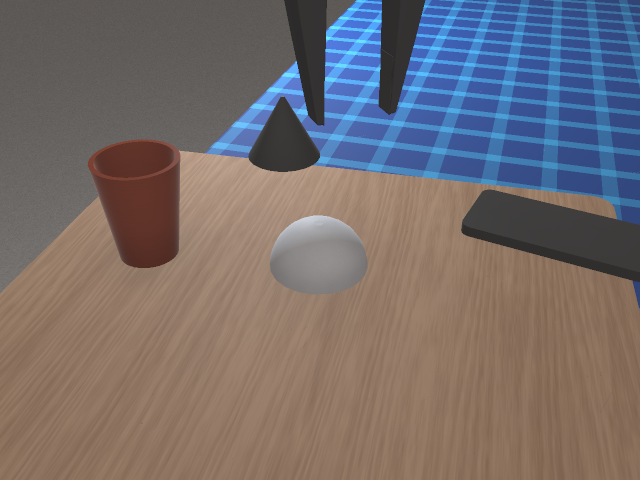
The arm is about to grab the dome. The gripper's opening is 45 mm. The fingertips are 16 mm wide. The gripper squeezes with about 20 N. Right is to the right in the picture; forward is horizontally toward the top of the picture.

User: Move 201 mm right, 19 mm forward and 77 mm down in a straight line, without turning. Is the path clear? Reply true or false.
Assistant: true
